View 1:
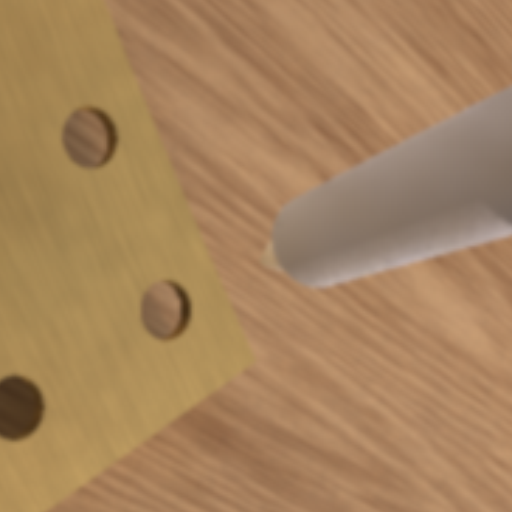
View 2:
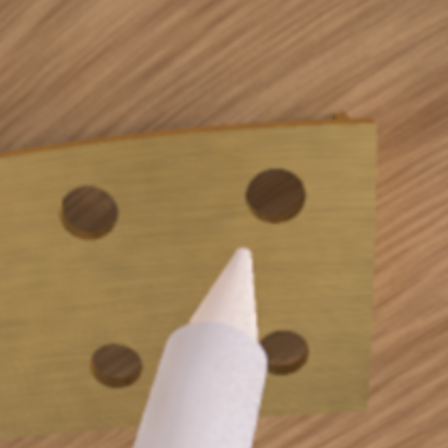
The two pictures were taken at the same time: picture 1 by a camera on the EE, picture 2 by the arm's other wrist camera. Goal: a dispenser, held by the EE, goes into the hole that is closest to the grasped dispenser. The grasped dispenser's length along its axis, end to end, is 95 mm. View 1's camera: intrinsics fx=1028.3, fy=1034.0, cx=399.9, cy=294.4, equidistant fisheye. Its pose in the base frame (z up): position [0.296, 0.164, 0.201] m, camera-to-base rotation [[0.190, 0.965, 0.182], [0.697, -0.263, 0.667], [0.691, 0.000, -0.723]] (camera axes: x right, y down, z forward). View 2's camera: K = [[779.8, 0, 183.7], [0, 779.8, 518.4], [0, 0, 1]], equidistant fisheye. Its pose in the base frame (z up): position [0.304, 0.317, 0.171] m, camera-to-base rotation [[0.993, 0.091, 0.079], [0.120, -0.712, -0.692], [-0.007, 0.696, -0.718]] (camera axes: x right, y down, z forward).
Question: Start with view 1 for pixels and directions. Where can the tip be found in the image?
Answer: (266, 260)
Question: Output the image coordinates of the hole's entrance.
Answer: (166, 310)
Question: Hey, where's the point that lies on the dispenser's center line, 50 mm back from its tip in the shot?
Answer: (390, 210)
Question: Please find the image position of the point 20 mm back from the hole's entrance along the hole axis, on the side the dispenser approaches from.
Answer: (221, 311)
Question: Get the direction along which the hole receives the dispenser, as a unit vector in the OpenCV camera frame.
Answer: [-0.69, 0.00, 0.72]
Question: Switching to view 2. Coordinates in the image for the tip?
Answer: (243, 253)
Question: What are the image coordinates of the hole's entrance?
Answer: (275, 196)
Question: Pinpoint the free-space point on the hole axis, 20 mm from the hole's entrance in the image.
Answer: (286, 235)
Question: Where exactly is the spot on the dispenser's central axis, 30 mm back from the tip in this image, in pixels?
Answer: (206, 393)
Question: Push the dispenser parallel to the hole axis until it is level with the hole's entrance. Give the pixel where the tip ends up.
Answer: (233, 181)
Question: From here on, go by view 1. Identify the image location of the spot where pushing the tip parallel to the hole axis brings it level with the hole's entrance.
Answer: (164, 264)
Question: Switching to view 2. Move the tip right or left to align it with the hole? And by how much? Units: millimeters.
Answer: right, 7.6 mm
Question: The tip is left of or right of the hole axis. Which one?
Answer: left
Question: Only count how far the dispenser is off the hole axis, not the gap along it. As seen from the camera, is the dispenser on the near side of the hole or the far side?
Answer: near
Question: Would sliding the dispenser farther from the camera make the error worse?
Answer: No
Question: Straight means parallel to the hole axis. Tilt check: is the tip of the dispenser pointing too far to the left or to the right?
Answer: right
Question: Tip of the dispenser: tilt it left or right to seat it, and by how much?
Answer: Left by 14.7°
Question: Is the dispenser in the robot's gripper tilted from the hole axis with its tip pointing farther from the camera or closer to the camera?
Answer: closer
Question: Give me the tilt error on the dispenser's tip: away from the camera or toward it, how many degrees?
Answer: Toward the camera, 11.4°
